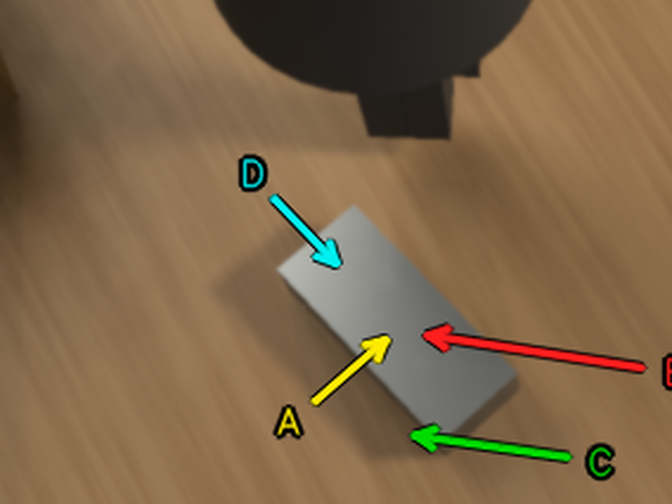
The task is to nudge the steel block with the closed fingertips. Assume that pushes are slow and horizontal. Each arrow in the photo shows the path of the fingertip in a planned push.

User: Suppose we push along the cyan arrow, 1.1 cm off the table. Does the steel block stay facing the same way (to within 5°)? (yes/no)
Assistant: yes
